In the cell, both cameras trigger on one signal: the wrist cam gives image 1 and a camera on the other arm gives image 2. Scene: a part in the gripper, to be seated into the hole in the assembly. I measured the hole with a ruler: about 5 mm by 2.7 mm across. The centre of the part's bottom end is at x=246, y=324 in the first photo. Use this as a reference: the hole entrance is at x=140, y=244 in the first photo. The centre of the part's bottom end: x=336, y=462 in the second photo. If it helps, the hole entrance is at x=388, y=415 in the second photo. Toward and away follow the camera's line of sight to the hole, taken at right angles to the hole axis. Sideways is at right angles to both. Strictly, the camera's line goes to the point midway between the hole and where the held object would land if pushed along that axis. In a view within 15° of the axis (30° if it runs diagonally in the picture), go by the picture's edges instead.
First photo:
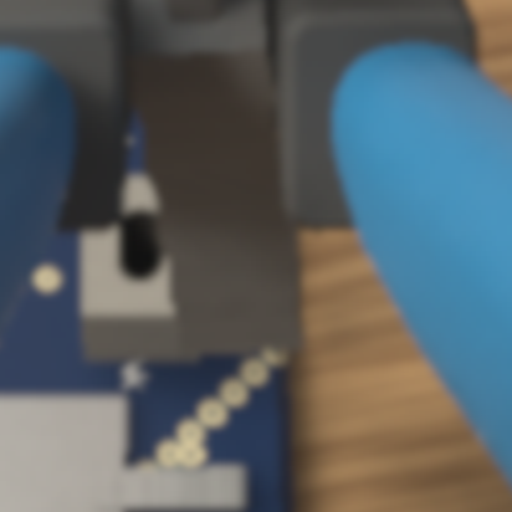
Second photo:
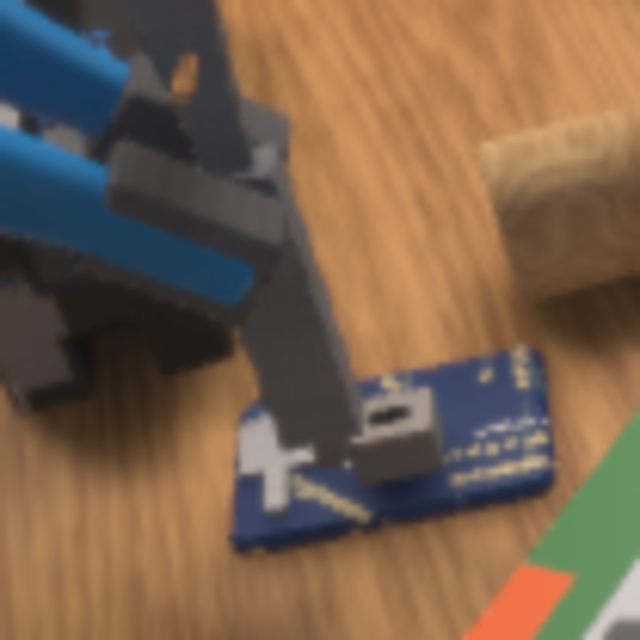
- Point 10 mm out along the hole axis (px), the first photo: x=136, y=164
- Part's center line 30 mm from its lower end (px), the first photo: x=208, y=66
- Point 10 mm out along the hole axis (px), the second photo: x=365, y=348
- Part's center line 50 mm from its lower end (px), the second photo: x=192, y=58
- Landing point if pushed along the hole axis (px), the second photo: x=337, y=464
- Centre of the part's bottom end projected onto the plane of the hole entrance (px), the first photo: x=246, y=325
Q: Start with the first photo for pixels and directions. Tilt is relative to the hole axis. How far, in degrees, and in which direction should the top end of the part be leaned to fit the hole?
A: 4° to the right
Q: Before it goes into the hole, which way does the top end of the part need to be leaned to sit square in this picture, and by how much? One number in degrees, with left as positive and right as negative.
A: -4°
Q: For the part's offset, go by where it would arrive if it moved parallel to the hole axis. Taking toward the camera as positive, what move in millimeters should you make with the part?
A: -5.9 mm
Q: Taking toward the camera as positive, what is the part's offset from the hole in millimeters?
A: 5.9 mm
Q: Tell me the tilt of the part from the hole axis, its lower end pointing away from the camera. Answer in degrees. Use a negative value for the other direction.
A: 0
